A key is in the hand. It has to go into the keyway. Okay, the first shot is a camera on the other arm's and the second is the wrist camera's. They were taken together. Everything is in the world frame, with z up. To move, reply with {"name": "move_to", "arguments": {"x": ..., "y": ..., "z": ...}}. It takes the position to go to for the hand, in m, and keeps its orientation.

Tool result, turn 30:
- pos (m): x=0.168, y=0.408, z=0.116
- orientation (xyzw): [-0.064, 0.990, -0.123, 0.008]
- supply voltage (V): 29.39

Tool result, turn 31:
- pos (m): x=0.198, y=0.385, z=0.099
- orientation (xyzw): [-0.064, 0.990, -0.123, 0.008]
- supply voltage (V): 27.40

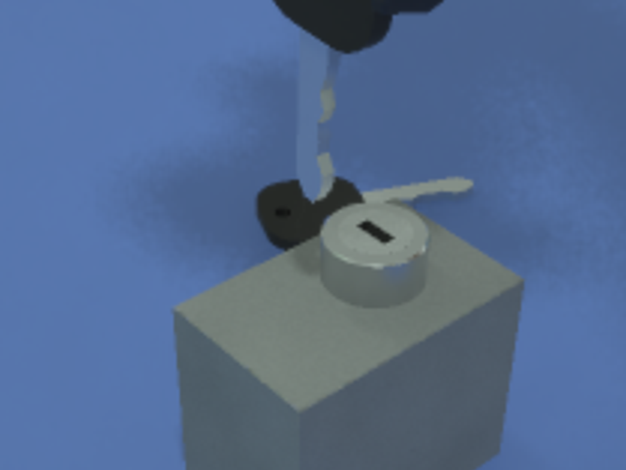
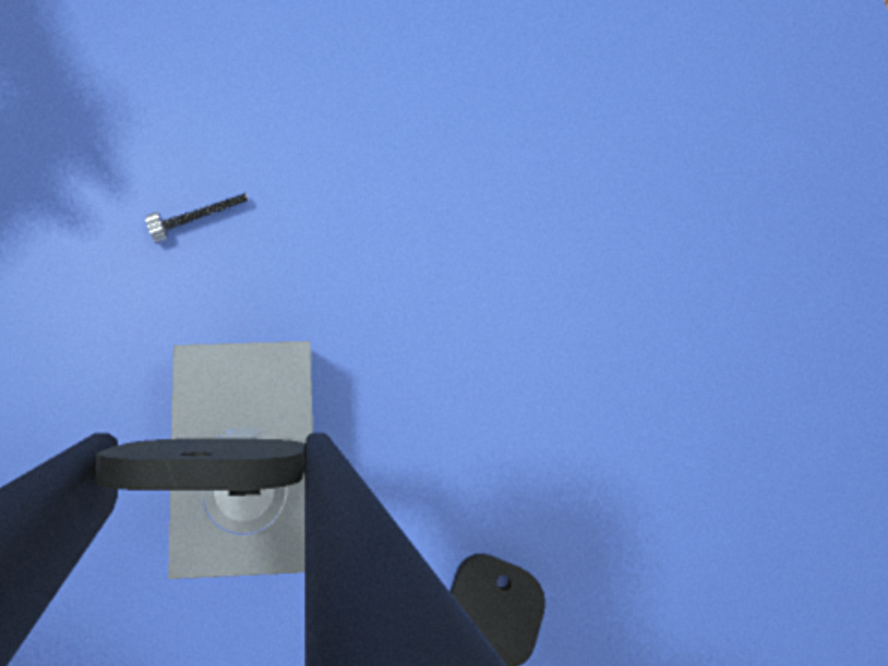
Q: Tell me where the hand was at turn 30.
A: x=0.168, y=0.408, z=0.116
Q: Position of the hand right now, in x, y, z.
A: x=0.198, y=0.385, z=0.099
